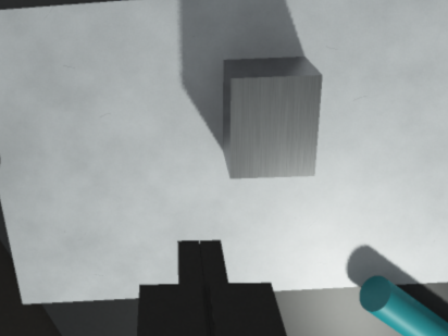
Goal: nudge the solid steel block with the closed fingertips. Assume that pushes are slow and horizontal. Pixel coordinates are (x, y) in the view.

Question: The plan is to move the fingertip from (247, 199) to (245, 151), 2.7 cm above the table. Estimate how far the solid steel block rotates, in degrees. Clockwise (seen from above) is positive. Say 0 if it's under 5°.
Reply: 9
